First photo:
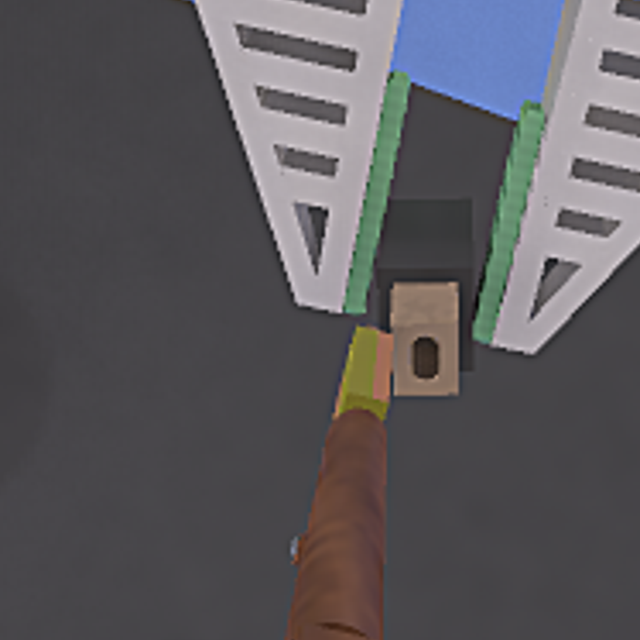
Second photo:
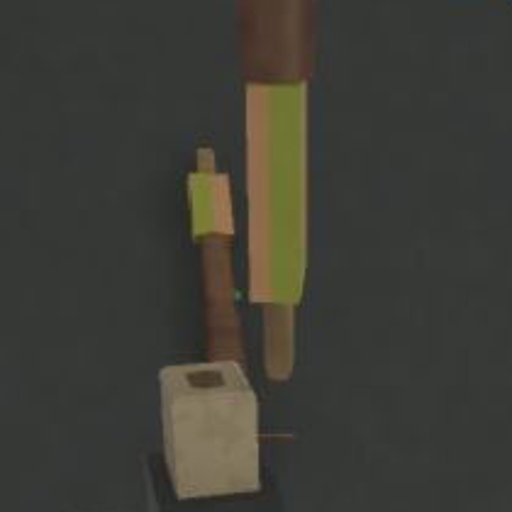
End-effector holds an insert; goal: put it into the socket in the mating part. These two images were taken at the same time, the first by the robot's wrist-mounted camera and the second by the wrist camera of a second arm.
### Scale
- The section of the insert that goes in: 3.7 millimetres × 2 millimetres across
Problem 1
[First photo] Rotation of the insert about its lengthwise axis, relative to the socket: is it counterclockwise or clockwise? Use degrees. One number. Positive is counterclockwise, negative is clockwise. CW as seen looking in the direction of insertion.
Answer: -16

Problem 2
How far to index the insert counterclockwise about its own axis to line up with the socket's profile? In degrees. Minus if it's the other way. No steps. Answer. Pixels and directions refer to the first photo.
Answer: +16

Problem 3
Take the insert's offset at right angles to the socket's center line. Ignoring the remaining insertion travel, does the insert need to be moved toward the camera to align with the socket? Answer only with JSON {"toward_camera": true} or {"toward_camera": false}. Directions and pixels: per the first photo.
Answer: {"toward_camera": false}

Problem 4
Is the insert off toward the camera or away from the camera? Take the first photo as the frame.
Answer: toward the camera

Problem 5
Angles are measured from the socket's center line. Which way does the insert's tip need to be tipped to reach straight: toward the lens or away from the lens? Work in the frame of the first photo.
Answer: Toward the lens, by 5°.

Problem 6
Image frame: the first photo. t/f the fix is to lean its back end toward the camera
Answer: false
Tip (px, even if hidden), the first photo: (367, 341)
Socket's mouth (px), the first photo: (425, 359)
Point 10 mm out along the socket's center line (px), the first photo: (423, 414)
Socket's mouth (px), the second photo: (206, 378)
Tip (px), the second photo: (279, 372)
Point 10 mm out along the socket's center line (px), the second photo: (199, 240)
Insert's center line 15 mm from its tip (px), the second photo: (278, 159)
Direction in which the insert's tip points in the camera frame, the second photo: [0.00, 0.89, 0.46]
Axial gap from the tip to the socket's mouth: 0.7 mm
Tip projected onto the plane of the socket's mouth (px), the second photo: (279, 381)
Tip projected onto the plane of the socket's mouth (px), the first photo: (368, 338)
